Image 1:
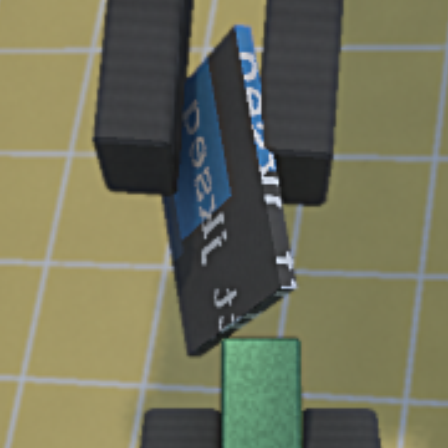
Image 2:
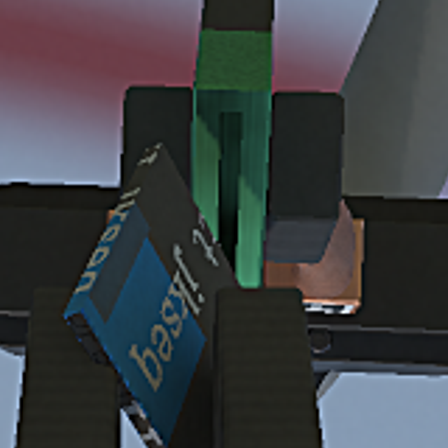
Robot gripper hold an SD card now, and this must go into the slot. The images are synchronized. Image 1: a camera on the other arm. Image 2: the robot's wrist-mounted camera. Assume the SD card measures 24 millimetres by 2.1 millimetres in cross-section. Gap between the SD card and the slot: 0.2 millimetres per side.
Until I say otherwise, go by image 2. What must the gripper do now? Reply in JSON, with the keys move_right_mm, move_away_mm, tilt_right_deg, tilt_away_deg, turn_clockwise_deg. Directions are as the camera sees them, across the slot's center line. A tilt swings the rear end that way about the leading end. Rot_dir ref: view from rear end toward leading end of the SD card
{"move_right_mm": 2.4, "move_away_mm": -0.3, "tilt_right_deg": 9, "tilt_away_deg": 0, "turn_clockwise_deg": 28}
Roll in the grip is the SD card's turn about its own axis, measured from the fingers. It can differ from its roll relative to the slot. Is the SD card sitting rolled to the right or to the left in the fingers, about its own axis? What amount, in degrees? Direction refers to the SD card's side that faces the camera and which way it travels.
left, 28°
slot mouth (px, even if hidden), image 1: (259, 372)
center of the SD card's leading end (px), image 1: (239, 325)
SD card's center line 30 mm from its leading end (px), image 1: (199, 91)
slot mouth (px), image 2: (228, 206)
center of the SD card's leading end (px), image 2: (204, 234)
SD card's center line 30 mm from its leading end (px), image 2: (138, 398)
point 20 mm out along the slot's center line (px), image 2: (221, 309)
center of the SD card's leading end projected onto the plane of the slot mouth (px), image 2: (206, 207)
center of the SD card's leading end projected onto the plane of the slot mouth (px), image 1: (238, 371)
